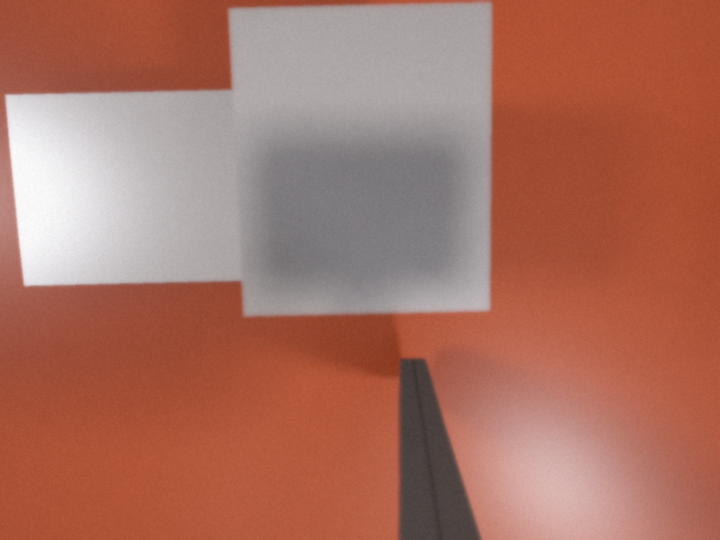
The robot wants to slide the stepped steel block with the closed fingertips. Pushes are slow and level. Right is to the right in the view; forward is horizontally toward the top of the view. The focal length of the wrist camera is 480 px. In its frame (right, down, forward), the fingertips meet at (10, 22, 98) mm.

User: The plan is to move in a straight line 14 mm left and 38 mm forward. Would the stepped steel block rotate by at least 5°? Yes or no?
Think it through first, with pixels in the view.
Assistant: The push goes from (410, 376) to (341, 187).
In the view, it goes mostly up.
The center of mass is at (292, 183). Projected to the push's height, it's at (299, 187).
The push's line passes right of the center of mass.
Pushing up, right of the center of mass, turns it counterclockwise.
Answer: Yes
